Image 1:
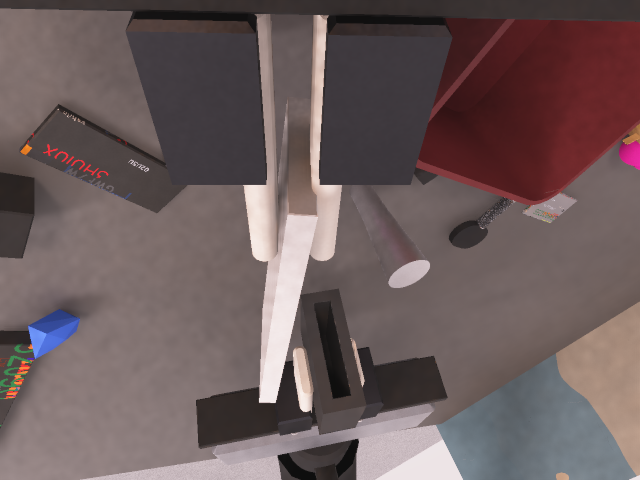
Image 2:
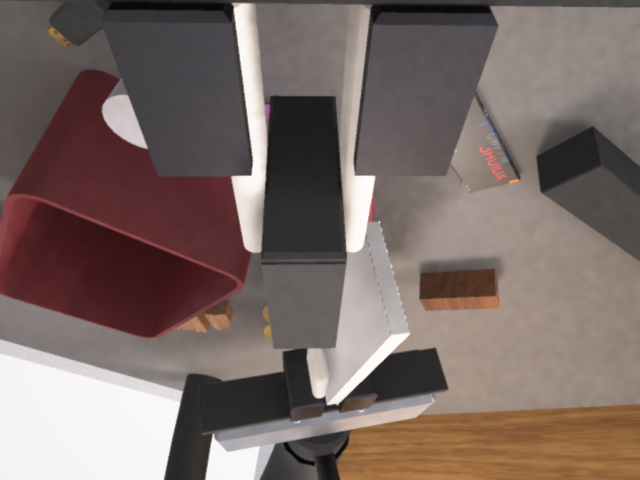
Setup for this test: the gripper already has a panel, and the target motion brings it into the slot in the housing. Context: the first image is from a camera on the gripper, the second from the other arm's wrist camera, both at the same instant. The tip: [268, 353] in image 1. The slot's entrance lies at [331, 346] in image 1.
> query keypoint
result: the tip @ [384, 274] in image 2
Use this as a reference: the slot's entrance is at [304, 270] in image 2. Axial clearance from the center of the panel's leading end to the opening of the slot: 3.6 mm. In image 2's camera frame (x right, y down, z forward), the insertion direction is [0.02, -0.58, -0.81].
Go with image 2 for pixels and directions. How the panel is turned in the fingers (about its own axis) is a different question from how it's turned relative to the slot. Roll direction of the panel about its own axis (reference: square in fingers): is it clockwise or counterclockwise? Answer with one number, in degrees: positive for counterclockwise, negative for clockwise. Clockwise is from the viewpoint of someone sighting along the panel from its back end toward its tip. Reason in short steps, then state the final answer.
Across its tip, its midline runs from [375, 275] to [393, 273]
Square in the fingers, that would run from [375, 275] to [393, 273]
So it's rolled about 0°
Final answer: 0
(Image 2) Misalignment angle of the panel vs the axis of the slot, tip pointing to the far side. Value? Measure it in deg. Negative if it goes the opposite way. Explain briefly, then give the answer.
Tip at [384, 274]
50 mm back along its center line: [346, 331]
If it were straight, that would be at [366, 344]
The difference has a component of 8.9 px to the far side
At about 2.48 px/mm, that's 8.9 / 2.48 = 3.6 mm
Its back end leans asin(3.6 / 50) = 4° that way, so its tip points to the near side
Final answer: -4
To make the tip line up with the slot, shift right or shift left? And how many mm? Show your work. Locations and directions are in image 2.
Tip at [384, 274], slot at [304, 270]
Gap along the axis ≈ 3.6 mm
Pushed straight in, it lands at [386, 267]
Its miss has a component of 81.4 px right
Scale that way ≈ 3.59 px/mm
Offset = 81.4 / 3.59 = 22.7 mm
Final answer: 22.7 mm left
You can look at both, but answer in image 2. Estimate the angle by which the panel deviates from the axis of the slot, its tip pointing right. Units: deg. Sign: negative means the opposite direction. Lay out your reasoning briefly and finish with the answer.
Tip at [384, 274]
50 mm back along its center line: [346, 331]
If it were straight, that would be at [366, 344]
The difference has a component of 21.0 px left
At about 2.68 px/mm, that's 21.0 / 2.68 = 7.8 mm
Its back end leans asin(7.8 / 50) = 9° that way, so its tip points right
Final answer: 9
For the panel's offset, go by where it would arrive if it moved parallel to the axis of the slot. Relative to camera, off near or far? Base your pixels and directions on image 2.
Far
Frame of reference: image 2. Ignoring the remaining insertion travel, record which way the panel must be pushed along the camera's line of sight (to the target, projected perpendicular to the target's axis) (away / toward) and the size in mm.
Toward, 4.4 mm
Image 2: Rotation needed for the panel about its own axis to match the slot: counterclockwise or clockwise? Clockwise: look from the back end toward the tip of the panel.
counterclockwise
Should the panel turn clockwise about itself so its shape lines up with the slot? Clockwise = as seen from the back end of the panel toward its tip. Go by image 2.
no
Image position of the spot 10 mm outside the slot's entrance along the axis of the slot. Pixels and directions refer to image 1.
[332, 337]
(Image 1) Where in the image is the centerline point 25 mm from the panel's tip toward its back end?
[274, 318]
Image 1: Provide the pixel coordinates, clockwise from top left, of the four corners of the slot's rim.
[313, 303], [329, 300], [351, 395], [333, 398]
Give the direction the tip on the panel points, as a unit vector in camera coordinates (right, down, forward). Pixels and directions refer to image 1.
[-0.15, 0.62, 0.77]
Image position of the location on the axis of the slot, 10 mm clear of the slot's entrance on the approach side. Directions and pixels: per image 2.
[304, 288]
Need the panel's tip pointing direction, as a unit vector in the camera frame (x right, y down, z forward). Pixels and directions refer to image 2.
[0.17, -0.50, -0.85]
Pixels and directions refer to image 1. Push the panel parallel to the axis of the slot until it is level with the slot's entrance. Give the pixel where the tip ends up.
[269, 356]
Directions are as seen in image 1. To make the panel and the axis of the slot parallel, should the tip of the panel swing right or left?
right
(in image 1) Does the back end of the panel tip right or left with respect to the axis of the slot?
right
